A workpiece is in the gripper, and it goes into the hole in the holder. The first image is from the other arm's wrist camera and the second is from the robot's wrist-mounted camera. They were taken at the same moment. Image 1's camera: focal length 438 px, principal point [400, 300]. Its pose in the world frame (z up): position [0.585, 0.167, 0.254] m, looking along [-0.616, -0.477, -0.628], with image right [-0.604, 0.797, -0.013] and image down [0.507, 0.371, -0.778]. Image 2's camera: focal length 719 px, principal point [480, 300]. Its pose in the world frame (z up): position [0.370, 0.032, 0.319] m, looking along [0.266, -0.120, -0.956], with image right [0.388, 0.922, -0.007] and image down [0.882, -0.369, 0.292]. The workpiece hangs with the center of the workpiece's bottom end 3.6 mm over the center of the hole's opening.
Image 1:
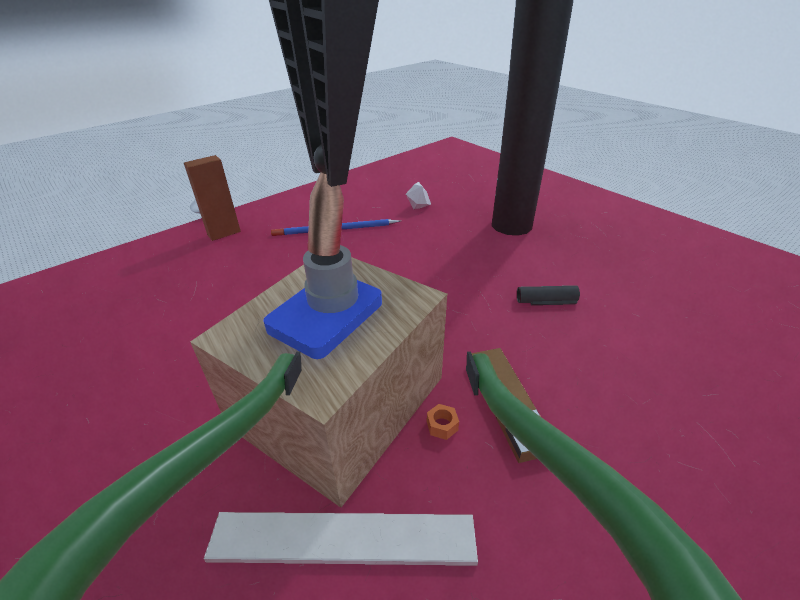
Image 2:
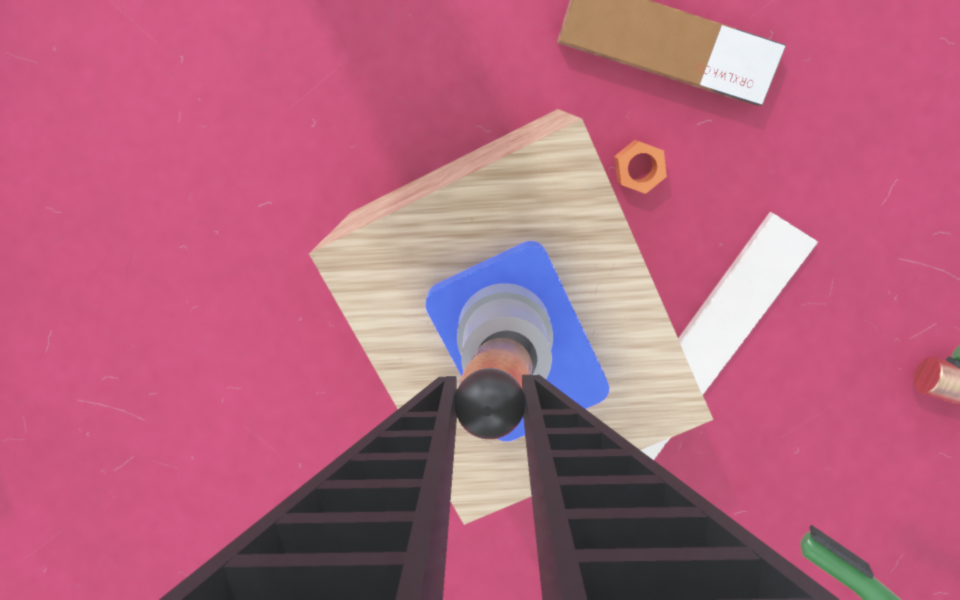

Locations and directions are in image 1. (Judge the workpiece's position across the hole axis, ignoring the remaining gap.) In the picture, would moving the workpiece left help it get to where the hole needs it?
No
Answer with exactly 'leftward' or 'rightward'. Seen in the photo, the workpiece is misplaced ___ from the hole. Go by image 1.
leftward
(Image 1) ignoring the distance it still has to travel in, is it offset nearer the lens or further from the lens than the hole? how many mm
further from the lens, 1.0 mm
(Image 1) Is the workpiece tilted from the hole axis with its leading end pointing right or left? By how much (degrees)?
Left, 11°
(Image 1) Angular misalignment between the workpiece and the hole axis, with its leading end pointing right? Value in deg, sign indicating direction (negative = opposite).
-11
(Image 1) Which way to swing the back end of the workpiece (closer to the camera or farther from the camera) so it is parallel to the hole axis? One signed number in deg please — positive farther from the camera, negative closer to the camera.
-8
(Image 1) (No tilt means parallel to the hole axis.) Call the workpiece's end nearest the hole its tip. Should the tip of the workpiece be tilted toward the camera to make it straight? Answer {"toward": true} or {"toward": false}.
{"toward": false}
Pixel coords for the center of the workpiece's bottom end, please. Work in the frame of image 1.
[323, 250]
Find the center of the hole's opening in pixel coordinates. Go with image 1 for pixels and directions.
[327, 256]
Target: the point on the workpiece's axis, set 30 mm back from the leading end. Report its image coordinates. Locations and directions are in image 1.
[327, 197]
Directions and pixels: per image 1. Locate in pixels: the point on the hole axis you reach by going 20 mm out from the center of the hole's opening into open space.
[322, 225]
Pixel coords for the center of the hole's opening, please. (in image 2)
[506, 359]
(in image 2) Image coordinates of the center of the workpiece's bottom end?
[502, 367]
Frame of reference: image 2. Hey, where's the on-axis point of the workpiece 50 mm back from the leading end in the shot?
[489, 403]
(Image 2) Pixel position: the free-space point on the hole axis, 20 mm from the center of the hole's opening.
[508, 386]
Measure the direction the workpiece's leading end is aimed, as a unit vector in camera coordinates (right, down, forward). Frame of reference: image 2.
[0.09, -0.07, 0.99]
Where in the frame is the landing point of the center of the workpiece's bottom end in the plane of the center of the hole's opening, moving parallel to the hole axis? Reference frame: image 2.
[501, 362]
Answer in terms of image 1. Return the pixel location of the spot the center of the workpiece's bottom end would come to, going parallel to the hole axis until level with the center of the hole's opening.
[324, 255]
